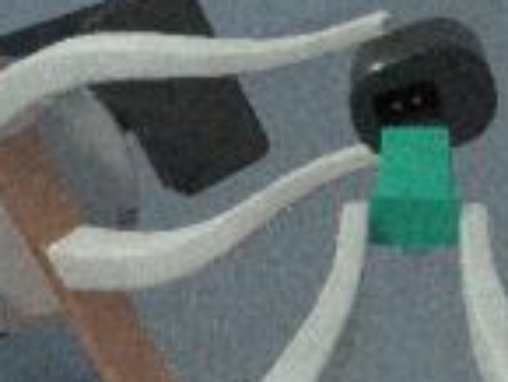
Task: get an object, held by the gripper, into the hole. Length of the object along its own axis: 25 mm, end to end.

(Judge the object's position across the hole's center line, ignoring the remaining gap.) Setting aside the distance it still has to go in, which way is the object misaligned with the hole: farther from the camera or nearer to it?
Farther
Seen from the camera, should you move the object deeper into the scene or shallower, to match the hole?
Shallower
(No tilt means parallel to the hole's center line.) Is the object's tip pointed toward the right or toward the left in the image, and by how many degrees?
Toward the right, 2.3°
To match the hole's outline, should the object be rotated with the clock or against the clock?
against
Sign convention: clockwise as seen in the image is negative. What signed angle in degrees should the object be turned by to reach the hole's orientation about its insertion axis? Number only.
17.4
